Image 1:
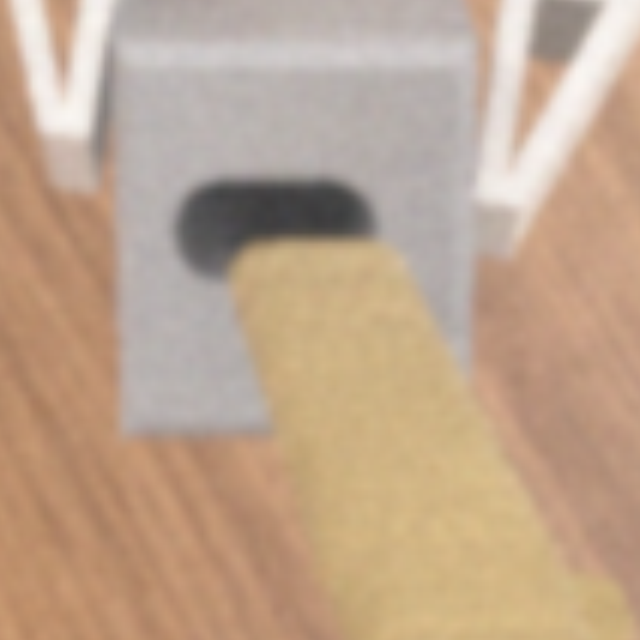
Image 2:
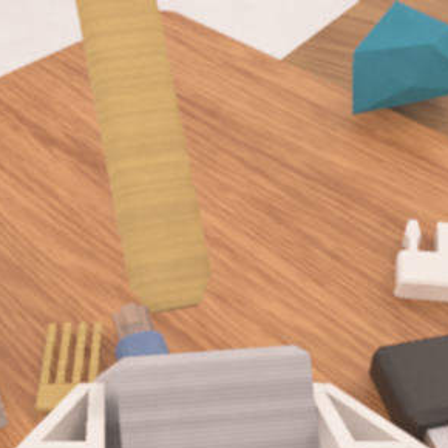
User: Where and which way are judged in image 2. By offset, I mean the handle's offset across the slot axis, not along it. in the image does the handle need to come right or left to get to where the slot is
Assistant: right

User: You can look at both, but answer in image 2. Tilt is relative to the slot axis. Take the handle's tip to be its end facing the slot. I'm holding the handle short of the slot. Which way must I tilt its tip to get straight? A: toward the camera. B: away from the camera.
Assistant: A

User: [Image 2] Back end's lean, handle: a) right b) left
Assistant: b

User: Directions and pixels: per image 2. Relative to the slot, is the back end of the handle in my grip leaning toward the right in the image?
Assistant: No
